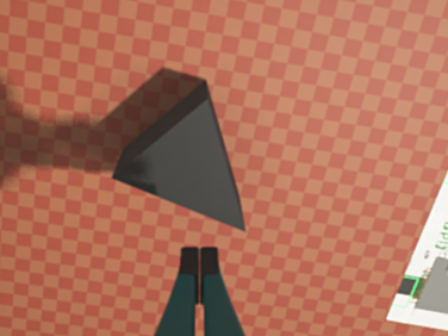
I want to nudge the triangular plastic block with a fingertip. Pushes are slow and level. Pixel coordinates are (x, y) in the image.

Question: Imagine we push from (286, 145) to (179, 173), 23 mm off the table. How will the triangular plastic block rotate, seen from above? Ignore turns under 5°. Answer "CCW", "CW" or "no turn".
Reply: CW
